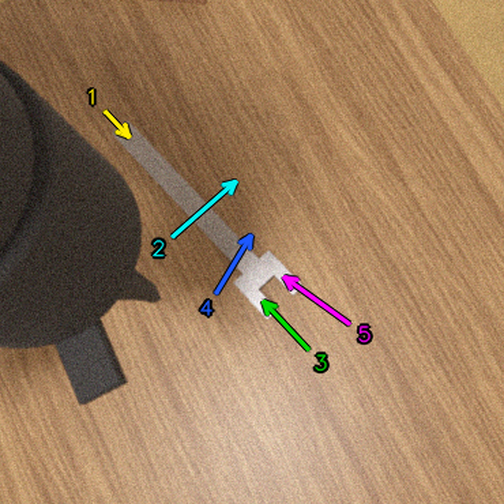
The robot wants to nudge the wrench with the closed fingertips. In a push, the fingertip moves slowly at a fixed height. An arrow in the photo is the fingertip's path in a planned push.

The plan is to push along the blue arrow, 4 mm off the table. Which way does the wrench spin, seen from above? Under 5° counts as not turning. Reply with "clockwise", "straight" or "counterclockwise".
counterclockwise
